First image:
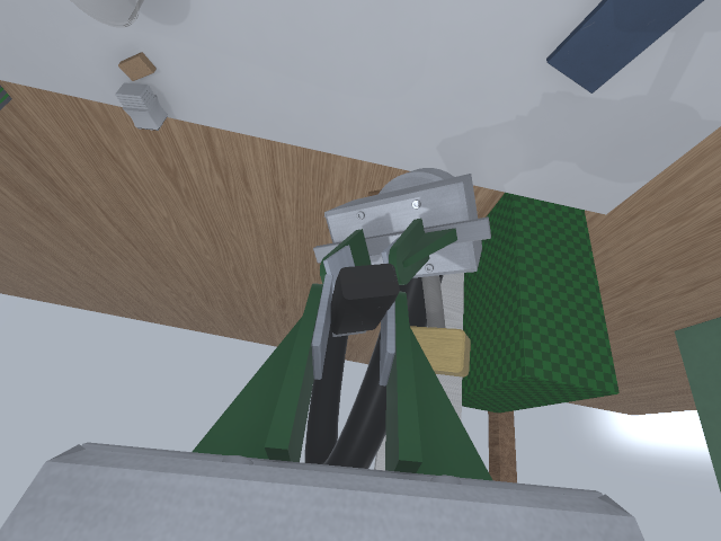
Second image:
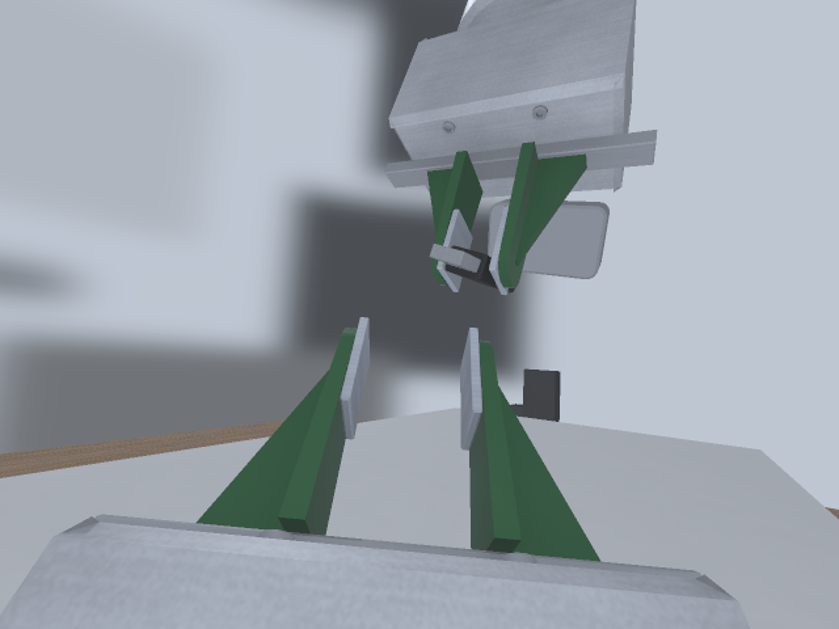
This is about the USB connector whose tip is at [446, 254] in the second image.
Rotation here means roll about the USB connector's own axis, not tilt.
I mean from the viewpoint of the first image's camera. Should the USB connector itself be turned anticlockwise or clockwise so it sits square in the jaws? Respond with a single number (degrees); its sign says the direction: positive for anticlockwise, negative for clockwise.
-15
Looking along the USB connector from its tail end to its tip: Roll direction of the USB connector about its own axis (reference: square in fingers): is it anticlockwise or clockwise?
Anticlockwise
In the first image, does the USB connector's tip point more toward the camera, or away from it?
Away
